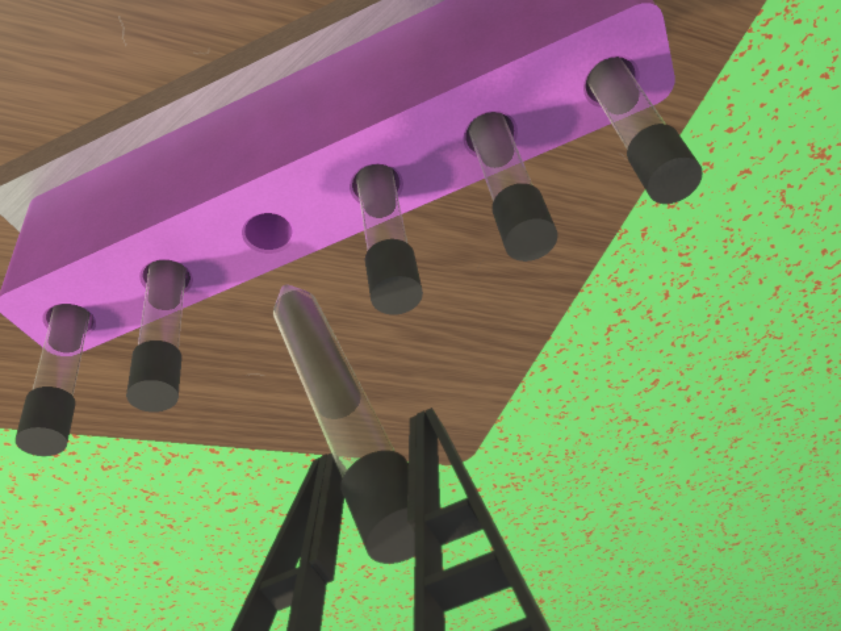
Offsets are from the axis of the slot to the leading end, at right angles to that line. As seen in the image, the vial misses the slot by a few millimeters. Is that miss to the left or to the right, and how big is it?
To the right, 4 mm
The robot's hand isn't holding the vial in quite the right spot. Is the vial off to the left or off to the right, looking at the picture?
It's off to the right.
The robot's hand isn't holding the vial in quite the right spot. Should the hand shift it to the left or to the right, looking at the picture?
It should shift it to the left.
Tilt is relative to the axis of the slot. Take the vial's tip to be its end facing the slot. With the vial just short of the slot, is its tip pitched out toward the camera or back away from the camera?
Back away from the camera
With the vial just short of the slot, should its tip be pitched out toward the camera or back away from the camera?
Out toward the camera
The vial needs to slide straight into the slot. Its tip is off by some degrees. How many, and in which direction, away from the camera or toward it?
12 degrees, away from the camera.
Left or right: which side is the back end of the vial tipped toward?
Right
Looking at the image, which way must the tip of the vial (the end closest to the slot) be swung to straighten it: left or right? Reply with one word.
right
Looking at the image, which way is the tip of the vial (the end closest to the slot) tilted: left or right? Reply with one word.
left
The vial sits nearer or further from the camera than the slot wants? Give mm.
Nearer, 14 mm.
